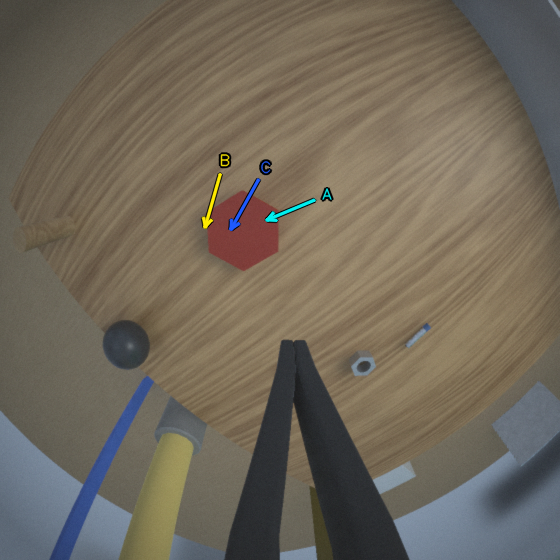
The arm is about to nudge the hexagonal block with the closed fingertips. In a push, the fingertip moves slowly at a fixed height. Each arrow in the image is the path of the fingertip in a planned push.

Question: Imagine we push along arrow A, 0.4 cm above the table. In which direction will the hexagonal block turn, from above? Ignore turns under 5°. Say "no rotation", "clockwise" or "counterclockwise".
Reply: no rotation

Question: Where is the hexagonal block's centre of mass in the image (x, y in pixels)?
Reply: [243, 230]
